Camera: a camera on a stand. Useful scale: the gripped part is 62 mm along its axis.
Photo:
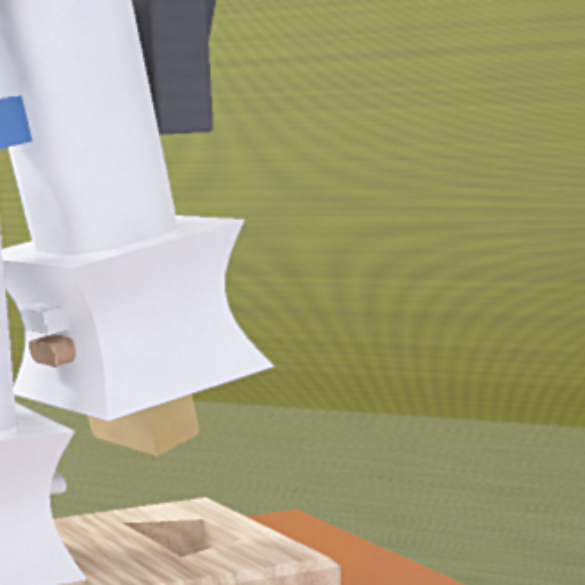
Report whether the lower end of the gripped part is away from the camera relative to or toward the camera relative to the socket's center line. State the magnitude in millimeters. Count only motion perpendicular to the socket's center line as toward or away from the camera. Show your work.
Tip at (151, 437), socket at (186, 534)
Gap along the axis ≈ 14.9 mm
Pushed straight in, it lands at (158, 538)
Its miss has a component of 2.8 px toward the camera
Scale that way ≈ 1.63 px/mm
Offset = 2.8 / 1.63 = 1.7 mm
=> 1.7 mm toward
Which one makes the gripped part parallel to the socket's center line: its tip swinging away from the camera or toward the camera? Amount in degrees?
4 degrees toward
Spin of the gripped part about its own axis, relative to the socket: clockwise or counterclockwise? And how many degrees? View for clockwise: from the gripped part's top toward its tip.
6 degrees counterclockwise
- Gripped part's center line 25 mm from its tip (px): (111, 264)
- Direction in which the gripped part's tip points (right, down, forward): [0.18, 0.91, 0.37]
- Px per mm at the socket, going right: 6.8
